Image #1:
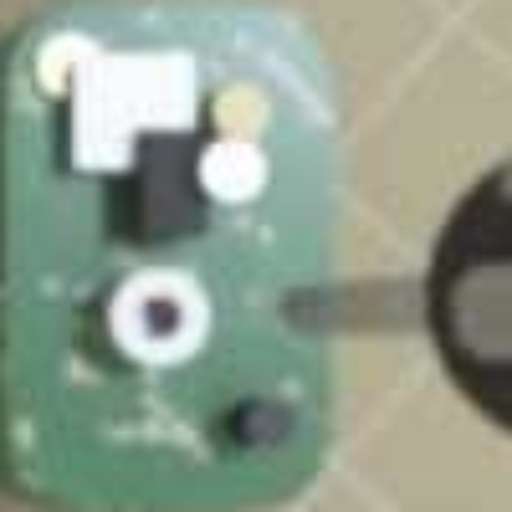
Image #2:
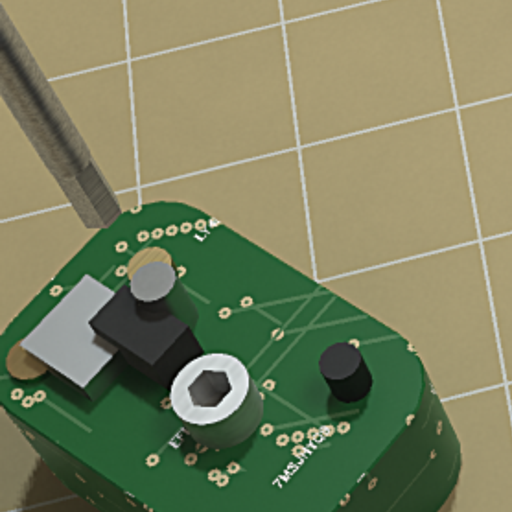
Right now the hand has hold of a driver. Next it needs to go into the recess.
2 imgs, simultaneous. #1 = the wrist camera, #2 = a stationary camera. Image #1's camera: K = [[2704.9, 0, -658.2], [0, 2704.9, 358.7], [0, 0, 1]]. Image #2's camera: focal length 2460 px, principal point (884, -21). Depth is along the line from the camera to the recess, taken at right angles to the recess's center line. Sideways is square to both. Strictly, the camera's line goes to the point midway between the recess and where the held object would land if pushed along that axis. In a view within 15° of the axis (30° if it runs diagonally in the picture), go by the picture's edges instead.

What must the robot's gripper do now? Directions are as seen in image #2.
It's lined up and straight, so push it straight in.
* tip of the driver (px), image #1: (301, 310)
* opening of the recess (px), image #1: (160, 317)
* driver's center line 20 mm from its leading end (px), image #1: (398, 305)
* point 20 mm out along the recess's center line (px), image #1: (229, 313)
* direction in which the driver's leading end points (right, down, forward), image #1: [0.00, 0.00, 1.00]
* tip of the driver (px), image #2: (102, 213)
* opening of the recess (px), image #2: (209, 388)
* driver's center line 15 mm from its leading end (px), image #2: (51, 131)
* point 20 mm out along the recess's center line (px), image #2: (154, 300)
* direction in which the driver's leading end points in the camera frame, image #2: [0.07, 0.60, 0.80]
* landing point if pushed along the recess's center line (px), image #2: (210, 387)
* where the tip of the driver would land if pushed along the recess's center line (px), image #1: (162, 317)
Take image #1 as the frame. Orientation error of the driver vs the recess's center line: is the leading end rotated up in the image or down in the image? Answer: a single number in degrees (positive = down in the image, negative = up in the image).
0
